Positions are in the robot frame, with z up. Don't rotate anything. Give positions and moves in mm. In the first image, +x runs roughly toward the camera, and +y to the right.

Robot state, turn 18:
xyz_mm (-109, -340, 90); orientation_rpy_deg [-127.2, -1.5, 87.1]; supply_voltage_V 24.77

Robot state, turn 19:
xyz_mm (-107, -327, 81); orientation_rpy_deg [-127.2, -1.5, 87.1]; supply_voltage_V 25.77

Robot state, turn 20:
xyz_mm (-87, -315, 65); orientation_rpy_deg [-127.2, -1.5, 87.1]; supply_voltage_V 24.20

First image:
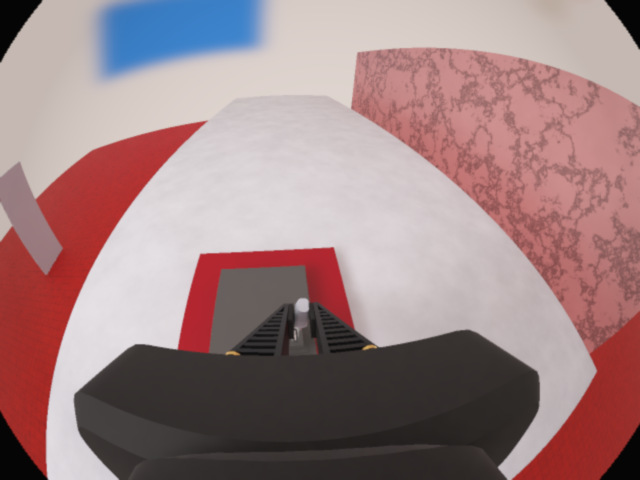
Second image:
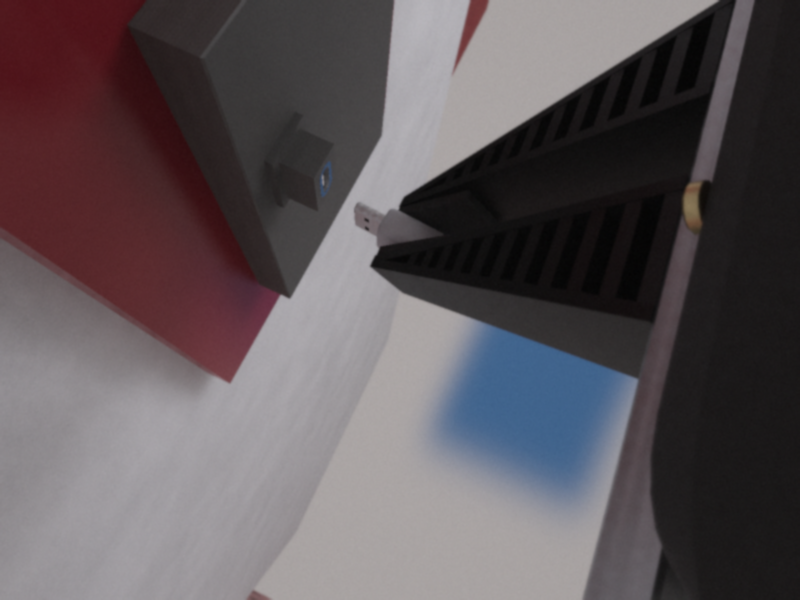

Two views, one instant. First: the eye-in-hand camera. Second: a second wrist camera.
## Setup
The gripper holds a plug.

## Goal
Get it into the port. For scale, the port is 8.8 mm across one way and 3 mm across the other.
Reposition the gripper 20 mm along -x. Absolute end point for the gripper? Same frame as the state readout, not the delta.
(-107, -315, 65)
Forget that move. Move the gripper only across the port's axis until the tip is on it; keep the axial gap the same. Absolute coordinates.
(-85, -318, 65)
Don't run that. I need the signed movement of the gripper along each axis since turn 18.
(22, 25, -25)
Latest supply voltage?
24.20 V
